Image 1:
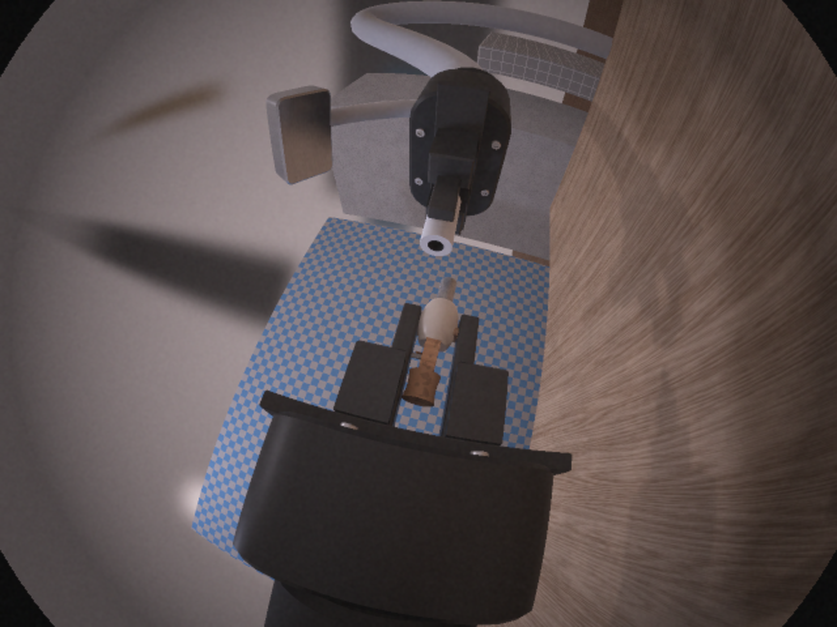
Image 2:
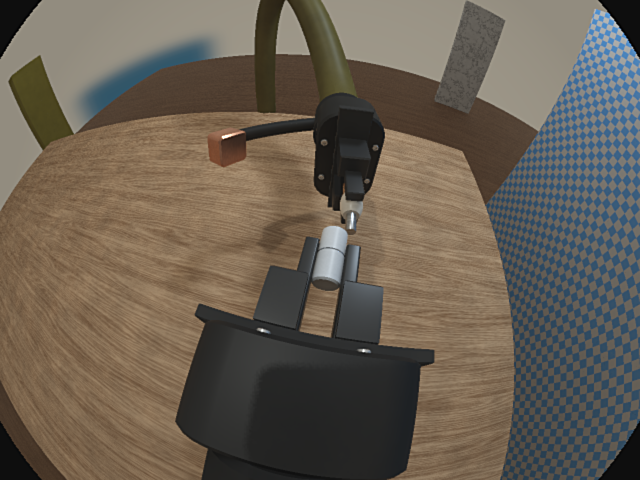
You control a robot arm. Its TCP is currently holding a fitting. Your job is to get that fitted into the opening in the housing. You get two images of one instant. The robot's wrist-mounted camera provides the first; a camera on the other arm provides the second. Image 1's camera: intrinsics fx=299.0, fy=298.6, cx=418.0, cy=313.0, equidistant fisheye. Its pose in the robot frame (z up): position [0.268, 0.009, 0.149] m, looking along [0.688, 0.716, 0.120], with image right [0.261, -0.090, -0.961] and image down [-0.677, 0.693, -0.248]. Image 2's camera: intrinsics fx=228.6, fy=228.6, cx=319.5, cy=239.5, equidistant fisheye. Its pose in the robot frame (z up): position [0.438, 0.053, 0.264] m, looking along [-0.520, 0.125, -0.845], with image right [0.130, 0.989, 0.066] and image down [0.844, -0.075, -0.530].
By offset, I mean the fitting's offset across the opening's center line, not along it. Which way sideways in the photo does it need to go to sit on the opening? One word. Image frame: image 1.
left
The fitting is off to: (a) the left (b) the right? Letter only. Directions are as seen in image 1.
b
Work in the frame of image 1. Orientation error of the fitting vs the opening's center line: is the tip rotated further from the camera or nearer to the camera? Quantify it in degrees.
further, 5 degrees
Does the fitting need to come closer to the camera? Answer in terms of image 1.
Yes.
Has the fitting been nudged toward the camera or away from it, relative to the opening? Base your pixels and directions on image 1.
Away from it
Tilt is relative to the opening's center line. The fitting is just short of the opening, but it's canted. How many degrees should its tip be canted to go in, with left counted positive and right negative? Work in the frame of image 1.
+3°
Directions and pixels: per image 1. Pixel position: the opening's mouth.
[435, 245]
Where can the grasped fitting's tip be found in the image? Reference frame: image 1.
[449, 281]
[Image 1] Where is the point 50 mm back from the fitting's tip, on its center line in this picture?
[419, 394]
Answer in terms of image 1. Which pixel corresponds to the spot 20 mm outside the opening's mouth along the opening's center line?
[426, 285]
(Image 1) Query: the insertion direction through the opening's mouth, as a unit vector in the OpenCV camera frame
[0.21, -0.88, 0.43]
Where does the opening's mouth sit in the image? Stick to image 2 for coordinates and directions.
[334, 234]
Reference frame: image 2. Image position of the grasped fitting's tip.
[350, 231]
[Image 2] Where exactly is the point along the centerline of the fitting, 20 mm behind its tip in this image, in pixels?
[351, 207]
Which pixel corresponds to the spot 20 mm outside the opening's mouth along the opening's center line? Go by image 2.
[339, 208]
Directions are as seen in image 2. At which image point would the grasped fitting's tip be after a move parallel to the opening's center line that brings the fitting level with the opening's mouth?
[348, 246]
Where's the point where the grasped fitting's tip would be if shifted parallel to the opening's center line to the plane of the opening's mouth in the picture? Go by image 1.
[452, 262]
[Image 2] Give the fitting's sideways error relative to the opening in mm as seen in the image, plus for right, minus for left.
+8 mm
